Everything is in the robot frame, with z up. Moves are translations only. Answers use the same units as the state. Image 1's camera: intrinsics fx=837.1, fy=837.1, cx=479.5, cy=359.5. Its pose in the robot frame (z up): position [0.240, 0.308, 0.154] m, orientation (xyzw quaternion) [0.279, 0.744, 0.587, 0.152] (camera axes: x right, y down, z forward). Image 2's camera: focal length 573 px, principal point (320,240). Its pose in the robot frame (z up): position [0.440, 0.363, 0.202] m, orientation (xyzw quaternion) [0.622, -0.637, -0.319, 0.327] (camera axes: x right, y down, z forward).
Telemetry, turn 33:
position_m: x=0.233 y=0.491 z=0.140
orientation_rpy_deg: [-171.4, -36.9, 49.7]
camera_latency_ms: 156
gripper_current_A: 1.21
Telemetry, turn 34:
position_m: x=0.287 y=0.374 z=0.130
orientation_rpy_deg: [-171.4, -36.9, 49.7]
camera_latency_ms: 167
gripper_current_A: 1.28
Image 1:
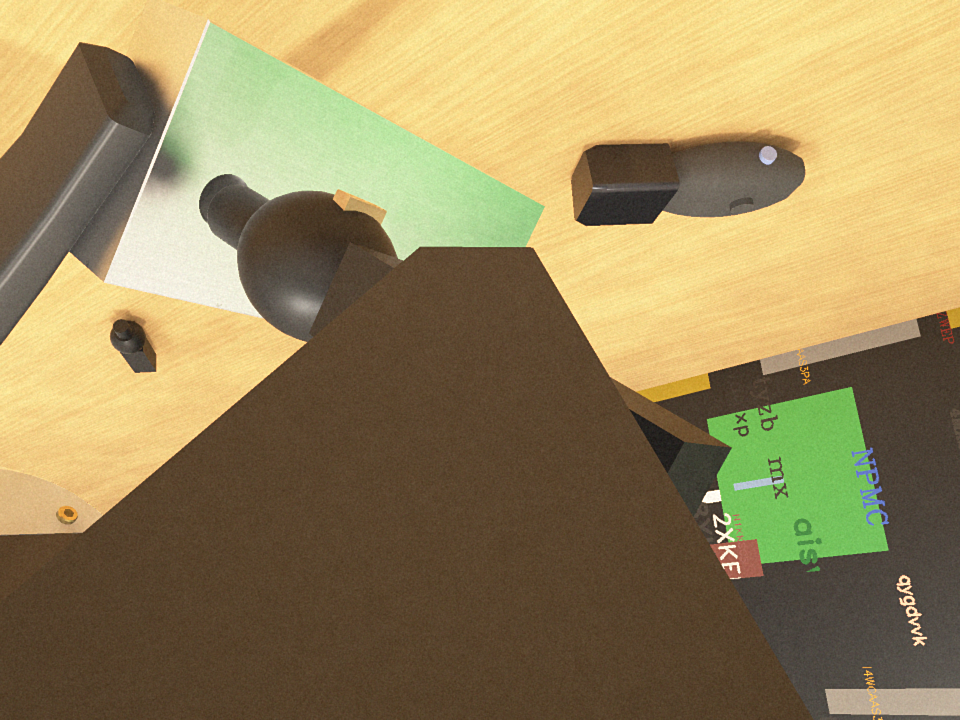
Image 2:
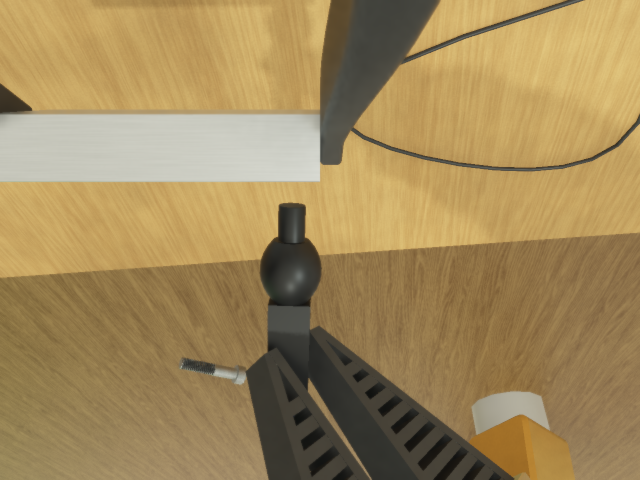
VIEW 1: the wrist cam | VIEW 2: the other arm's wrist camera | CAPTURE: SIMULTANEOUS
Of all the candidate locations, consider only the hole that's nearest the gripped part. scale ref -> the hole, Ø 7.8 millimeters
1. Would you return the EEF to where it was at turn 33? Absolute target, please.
x=0.233 y=0.491 z=0.140

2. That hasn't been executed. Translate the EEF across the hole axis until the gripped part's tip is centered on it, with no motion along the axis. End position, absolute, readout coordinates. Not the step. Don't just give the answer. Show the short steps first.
Now at x=0.287 y=0.374 z=0.130
Move by x=0.000 y=0.004 z=0.000
x: 0.287 + 0.000 = 0.287
y: 0.374 + 0.004 = 0.378
z: 0.130 + 0.000 = 0.130
=> x=0.287 y=0.378 z=0.130
